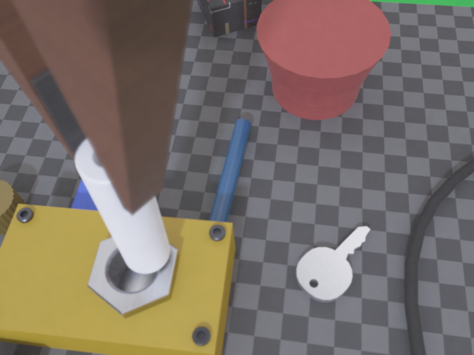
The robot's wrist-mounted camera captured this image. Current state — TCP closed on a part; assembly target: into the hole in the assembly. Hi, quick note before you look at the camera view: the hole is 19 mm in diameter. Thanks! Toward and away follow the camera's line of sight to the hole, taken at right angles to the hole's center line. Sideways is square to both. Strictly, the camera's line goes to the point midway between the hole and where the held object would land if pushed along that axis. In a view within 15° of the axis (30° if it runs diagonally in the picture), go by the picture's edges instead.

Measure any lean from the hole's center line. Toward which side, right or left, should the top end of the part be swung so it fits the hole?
left

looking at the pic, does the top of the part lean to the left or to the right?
right

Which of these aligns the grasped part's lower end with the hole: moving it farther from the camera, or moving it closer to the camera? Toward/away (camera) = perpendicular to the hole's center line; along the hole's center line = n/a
Closer

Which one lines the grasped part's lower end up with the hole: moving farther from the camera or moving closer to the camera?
Closer
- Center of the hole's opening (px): (132, 266)
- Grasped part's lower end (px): (147, 251)
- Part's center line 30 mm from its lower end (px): (133, 216)
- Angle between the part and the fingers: 3°
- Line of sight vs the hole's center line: 25°
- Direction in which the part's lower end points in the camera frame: [0.00, 0.52, 0.85]
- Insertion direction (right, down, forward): [0.04, 0.53, 0.85]
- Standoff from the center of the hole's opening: 2 mm
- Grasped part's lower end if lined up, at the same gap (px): (131, 264)
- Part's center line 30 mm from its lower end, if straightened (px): (128, 216)
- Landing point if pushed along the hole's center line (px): (148, 253)
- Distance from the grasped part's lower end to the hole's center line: 8 mm
